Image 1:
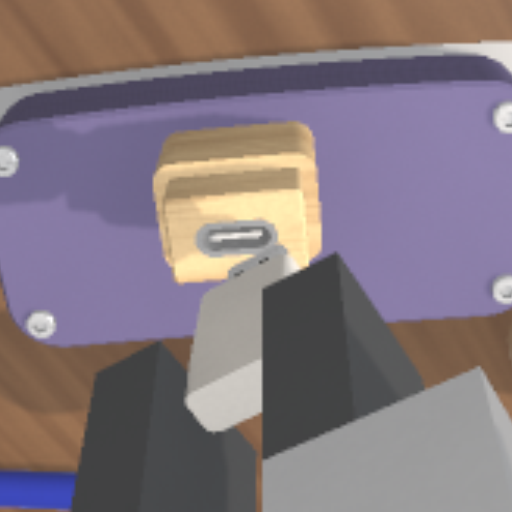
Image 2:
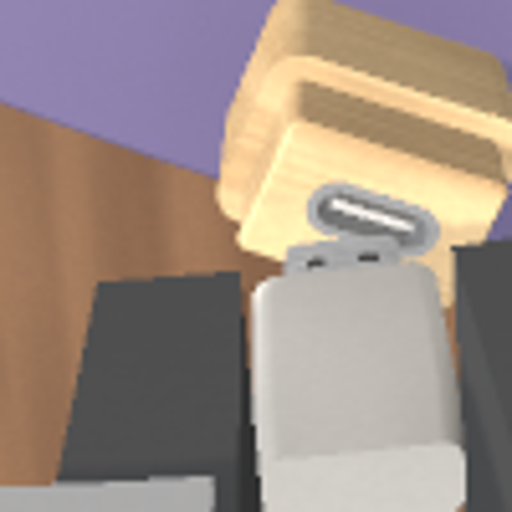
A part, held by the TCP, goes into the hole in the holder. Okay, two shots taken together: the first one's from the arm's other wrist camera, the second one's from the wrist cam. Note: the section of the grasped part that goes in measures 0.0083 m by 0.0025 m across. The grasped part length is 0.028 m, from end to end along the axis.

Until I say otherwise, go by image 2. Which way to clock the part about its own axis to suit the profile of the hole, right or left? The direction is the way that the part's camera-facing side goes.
Right

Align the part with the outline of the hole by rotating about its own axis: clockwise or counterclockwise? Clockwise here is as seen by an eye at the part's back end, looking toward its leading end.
Clockwise

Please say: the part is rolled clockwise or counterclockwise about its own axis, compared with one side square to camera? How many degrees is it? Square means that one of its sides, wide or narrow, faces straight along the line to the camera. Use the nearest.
1° clockwise

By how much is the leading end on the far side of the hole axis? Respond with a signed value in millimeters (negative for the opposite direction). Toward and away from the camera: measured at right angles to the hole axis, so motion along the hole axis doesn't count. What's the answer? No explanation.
-1.5

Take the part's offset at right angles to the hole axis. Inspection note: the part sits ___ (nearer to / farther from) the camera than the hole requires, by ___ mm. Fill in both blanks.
Nearer to, 1.5 mm

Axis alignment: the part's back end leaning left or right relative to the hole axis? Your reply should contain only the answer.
Right
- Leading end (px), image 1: [258, 262]
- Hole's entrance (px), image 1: [236, 238]
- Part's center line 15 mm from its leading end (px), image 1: [251, 326]
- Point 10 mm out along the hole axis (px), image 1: [233, 273]
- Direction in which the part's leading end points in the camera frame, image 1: [0.08, -0.60, 0.80]
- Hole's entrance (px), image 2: [373, 221]
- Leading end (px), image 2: [341, 252]
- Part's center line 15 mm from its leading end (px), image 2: [352, 366]
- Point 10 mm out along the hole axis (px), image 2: [377, 289]
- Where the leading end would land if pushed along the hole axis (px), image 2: [340, 206]
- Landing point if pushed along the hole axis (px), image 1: [258, 238]
